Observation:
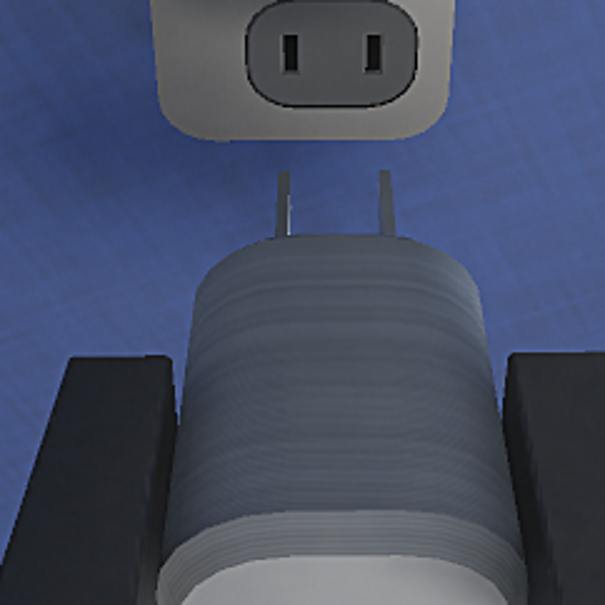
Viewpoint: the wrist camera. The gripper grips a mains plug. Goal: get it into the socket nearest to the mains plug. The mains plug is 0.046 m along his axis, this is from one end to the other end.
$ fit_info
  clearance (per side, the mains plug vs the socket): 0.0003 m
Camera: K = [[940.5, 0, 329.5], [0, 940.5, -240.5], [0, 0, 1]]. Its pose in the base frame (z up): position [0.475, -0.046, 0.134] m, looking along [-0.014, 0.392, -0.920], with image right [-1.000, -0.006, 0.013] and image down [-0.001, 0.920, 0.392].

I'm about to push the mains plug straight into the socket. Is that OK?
Yes. It's lined up and straight, so guide it straight in.
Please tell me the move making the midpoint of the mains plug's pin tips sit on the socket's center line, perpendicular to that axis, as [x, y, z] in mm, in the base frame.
[-0.1, 0.0, 0.0]
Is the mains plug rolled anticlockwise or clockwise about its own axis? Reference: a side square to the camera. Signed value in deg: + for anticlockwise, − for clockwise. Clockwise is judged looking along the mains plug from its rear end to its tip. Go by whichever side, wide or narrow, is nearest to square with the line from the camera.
-1.4
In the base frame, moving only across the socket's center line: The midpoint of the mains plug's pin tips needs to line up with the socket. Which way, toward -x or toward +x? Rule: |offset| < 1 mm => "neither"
neither
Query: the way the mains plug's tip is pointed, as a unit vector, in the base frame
[0.00, 0.00, -1.00]
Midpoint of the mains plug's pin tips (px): (334, 186)
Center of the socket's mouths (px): (331, 54)
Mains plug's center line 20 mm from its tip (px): (337, 335)
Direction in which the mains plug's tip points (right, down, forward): [-0.01, -0.39, 0.92]
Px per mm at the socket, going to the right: 6.5
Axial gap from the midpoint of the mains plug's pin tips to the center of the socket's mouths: 25.0 mm
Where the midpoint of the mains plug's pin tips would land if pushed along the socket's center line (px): (331, 54)
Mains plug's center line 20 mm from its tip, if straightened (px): (337, 335)
